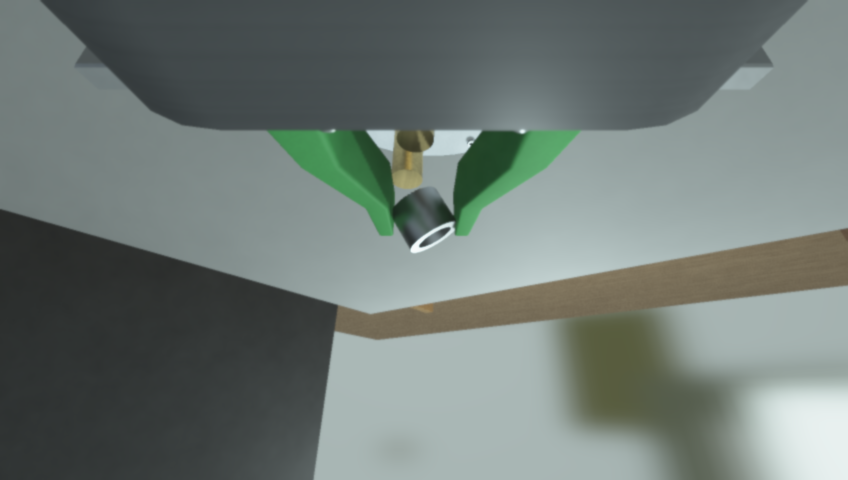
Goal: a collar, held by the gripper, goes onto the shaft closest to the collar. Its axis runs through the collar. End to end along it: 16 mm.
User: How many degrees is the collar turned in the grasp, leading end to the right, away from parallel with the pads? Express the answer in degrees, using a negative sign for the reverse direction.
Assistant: -30

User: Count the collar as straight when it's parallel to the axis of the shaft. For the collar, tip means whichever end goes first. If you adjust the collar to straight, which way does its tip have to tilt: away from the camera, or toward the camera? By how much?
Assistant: Away from the camera, 7 degrees

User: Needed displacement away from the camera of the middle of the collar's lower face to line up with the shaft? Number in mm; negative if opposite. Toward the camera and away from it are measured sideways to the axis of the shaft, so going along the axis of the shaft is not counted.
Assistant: +0.3

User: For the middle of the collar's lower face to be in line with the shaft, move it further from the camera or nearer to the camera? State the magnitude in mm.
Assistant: 0.3 mm further

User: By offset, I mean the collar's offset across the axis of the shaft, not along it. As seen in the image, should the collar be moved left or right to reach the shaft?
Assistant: Left

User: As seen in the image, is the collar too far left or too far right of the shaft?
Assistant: Too far right

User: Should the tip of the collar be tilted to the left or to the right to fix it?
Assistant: The tip should be tilted to the right.

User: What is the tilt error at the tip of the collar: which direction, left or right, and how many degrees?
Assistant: Left, 31°

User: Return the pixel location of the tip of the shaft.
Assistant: (406, 179)

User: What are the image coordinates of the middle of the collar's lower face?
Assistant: (413, 202)

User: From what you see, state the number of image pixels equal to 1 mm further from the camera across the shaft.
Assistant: 1.5

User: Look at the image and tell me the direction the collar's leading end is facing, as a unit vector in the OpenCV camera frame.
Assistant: [-0.50, -0.83, 0.25]

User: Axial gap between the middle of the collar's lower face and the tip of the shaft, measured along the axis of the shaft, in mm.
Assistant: 11.1 mm

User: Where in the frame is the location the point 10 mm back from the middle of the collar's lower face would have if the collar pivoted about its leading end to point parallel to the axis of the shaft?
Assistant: (412, 225)

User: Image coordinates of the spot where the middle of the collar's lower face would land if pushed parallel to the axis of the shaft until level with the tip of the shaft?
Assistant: (414, 179)
